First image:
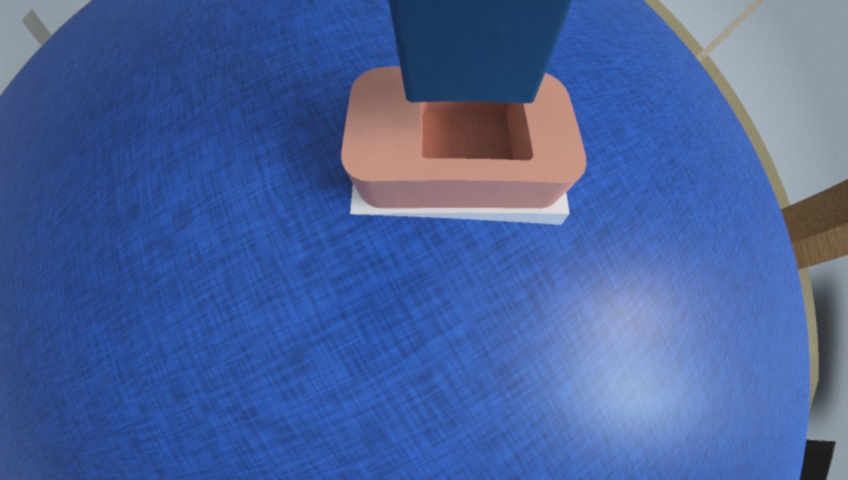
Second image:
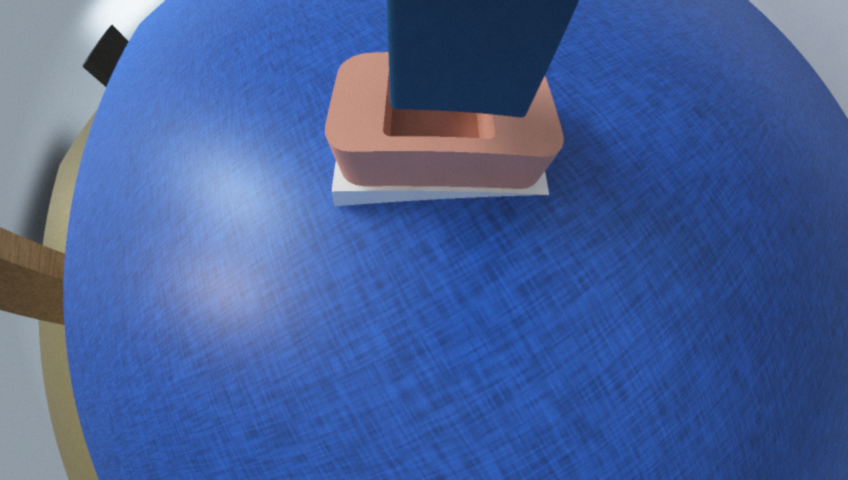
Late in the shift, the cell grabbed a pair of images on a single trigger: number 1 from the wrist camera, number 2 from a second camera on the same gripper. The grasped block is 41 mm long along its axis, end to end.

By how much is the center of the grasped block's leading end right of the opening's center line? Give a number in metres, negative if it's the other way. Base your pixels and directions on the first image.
-0.0053
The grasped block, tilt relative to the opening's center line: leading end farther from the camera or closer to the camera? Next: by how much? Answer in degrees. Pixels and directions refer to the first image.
2.2° farther
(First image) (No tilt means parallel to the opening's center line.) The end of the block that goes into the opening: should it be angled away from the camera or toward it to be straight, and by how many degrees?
Toward the camera, 2.2°
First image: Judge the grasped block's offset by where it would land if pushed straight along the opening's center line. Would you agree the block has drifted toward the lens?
No
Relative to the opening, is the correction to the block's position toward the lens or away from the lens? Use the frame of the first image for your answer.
Toward the lens
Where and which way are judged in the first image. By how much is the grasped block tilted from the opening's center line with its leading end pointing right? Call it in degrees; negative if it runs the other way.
1.5
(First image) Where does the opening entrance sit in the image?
(474, 113)
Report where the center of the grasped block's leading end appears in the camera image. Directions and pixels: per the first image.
(467, 57)
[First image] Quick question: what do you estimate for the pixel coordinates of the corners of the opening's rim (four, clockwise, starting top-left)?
(420, 75), (517, 78), (534, 160), (420, 158)
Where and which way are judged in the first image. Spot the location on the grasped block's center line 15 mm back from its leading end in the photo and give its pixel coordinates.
(469, 20)
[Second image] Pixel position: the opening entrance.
(438, 96)
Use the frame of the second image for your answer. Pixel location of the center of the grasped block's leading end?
(456, 68)
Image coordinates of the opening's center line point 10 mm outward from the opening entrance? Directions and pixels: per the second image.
(440, 76)
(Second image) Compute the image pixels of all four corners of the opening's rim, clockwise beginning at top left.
(389, 63), (483, 66), (496, 139), (382, 136)
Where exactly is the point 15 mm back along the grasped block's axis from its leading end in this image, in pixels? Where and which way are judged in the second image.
(463, 28)
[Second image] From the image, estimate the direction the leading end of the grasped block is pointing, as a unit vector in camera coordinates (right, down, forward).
[-0.06, 0.33, 0.94]
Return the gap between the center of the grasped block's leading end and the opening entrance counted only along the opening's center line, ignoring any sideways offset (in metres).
0.0201
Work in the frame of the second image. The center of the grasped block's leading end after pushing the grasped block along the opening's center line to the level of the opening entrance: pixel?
(450, 111)
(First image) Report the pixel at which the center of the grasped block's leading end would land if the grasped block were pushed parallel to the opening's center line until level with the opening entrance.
(462, 97)
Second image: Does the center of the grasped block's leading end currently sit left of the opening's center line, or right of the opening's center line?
Right
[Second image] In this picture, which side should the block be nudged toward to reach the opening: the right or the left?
It should be nudged toward the left.
